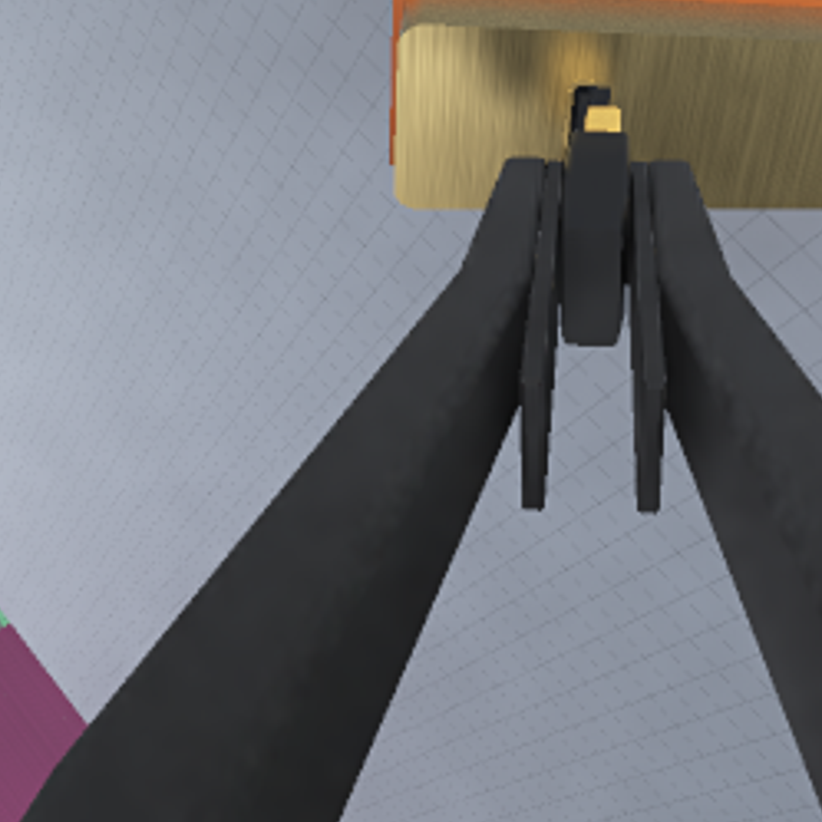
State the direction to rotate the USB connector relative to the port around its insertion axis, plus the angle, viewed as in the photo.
clockwise, 5.6°
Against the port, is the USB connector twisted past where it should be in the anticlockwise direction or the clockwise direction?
anticlockwise
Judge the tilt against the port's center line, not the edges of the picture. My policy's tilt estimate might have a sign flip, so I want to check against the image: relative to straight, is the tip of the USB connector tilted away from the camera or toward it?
The tip is tilted away from the camera.
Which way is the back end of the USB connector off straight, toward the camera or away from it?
Toward the camera, by 7.4°.
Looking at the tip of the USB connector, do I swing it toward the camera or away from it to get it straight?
Toward
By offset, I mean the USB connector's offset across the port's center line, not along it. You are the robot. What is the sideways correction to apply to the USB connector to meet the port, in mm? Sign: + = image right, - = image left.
-1.3 mm
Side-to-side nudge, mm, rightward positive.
-1.3 mm
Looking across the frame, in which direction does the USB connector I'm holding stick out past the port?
To the right.
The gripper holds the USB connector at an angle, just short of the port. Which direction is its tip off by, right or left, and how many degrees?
Right, 10.2 degrees
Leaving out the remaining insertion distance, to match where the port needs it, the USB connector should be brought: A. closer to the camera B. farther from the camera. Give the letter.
A
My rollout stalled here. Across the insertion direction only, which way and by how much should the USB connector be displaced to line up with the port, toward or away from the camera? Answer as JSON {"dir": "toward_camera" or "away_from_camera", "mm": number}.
{"dir": "toward_camera", "mm": 0.9}
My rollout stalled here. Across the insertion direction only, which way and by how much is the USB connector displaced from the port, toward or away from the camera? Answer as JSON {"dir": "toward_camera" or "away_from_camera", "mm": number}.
{"dir": "away_from_camera", "mm": 0.9}
